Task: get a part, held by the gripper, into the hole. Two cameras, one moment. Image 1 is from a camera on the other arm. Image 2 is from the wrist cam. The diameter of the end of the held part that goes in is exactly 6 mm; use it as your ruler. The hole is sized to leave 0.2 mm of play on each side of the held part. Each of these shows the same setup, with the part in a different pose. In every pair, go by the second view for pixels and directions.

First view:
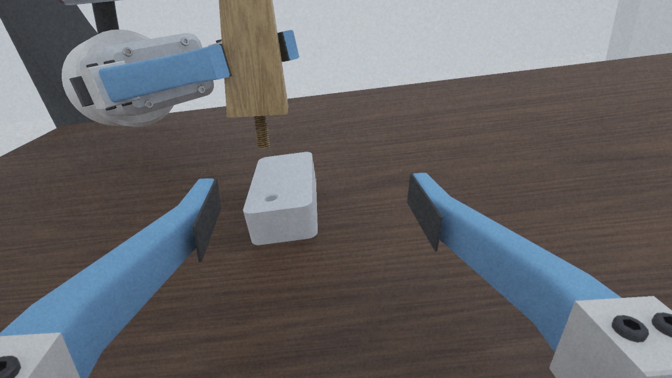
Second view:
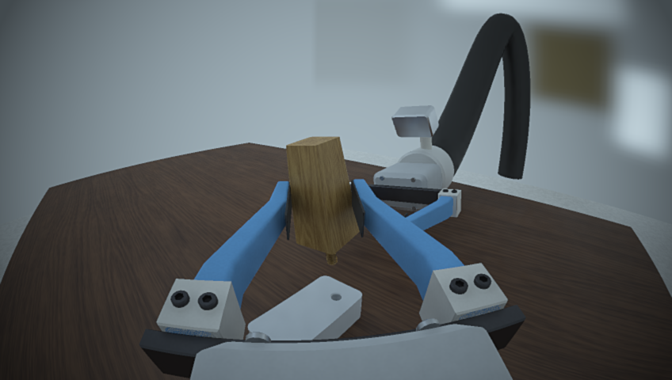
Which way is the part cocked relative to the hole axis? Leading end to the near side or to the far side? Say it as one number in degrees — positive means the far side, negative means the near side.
+2.1
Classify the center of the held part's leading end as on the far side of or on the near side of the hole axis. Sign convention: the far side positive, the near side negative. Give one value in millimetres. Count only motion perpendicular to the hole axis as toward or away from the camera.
0
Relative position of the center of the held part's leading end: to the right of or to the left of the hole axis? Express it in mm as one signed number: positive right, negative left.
-3
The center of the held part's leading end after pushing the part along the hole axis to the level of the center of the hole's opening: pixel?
(332,296)
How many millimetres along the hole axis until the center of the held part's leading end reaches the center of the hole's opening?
26 mm

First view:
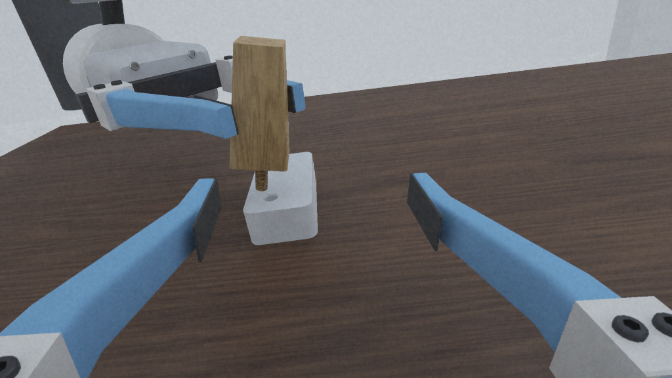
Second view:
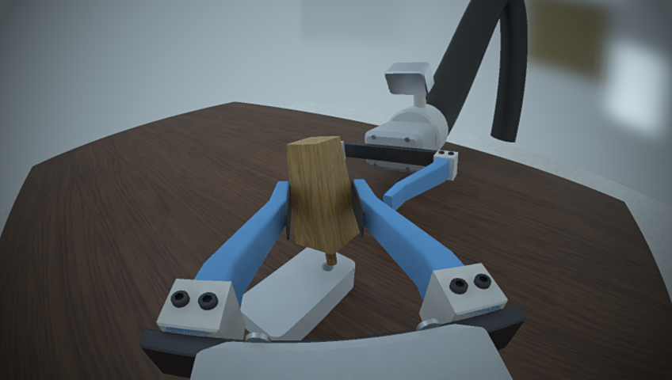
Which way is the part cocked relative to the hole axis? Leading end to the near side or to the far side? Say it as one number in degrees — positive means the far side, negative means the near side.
-9.0
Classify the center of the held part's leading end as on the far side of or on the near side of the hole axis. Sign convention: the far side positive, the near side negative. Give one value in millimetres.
-3
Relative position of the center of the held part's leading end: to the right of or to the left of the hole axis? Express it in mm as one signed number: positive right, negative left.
+2
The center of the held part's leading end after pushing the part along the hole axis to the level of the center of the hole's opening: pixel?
(332,269)
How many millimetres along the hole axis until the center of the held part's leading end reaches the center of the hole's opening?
5 mm

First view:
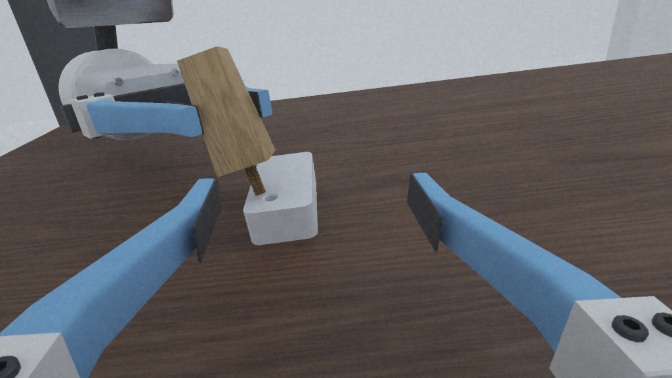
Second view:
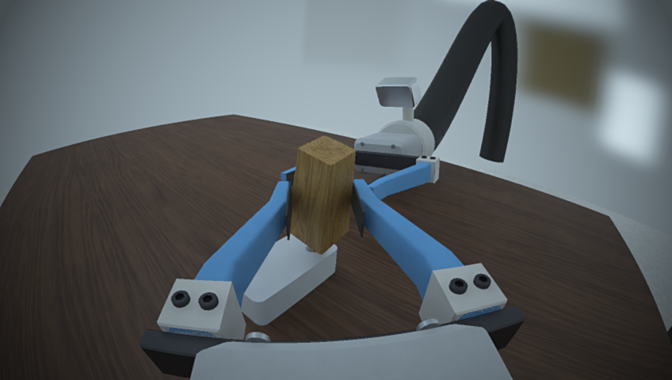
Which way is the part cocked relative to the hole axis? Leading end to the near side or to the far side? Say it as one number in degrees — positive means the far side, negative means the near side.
+15.3
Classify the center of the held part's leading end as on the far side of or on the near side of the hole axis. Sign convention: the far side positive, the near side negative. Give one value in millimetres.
-4
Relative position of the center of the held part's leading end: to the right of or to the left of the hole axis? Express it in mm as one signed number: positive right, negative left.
+3
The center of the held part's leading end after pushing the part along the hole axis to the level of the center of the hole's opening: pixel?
(316,252)
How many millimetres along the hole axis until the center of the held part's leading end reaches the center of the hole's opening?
2 mm
